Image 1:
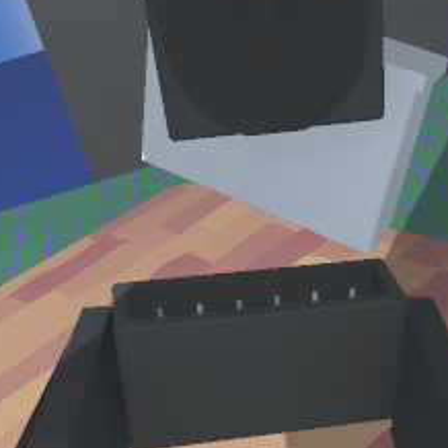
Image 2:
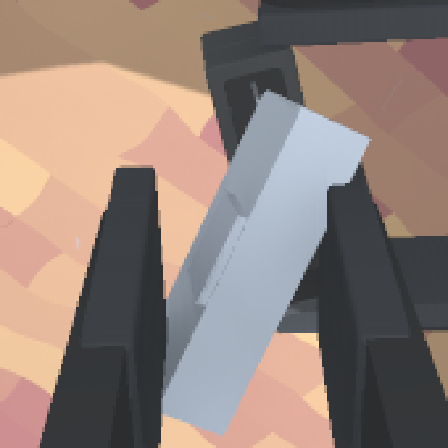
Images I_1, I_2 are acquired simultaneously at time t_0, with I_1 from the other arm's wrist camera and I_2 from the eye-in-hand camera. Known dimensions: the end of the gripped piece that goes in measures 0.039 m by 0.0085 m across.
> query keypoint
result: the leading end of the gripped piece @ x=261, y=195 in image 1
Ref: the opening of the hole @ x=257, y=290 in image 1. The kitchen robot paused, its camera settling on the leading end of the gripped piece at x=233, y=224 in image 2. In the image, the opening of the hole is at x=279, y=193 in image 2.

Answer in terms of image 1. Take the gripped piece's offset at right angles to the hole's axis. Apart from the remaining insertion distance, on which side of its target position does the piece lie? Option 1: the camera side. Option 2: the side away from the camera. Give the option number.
2
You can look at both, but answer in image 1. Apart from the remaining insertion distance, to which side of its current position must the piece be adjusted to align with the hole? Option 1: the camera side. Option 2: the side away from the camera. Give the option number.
1
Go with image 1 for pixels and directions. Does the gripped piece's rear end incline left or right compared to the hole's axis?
Right
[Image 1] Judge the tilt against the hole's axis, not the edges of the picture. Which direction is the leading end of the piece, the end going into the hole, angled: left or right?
left
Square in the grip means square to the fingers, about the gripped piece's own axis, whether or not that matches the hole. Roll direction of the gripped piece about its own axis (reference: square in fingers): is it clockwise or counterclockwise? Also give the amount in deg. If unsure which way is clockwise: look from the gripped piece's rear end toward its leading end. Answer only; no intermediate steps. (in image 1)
Clockwise, 27°
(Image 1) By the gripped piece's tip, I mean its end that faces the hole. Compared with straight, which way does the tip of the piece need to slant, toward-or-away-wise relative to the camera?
Toward the camera
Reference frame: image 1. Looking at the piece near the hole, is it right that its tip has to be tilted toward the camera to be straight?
Yes
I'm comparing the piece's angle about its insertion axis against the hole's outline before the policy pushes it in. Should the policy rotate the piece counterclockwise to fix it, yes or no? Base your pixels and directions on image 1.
Yes.
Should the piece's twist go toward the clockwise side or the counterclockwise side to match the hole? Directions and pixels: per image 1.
counterclockwise
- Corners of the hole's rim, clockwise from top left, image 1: x=125, y=288, x=373, y=264, x=391, y=293, x=128, y=320
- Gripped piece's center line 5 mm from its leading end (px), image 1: x=266, y=165
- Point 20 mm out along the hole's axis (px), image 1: x=257, y=165
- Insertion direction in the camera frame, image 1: [0.00, 0.81, 0.59]
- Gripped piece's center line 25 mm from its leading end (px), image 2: x=259, y=276
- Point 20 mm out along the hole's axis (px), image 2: x=295, y=247
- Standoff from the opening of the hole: 12.0 mm
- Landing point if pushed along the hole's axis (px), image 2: x=228, y=193
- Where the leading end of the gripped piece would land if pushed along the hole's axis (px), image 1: x=261, y=264
